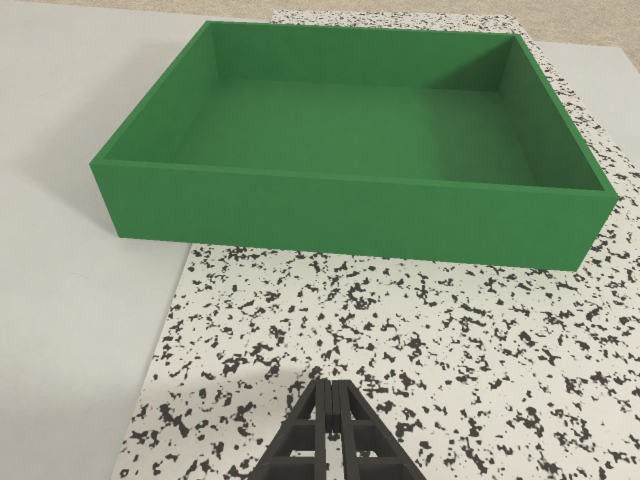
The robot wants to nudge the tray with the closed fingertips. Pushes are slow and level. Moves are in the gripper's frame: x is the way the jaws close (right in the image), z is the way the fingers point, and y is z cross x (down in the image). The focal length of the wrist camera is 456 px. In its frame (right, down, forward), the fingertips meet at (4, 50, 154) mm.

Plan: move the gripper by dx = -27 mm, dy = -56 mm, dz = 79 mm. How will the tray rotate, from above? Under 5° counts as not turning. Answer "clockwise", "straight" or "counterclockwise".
clockwise

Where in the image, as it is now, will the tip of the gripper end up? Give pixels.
(273, 205)

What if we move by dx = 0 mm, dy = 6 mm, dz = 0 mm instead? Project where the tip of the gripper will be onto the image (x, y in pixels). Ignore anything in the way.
(330, 406)

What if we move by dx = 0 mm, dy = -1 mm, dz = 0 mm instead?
(330, 387)
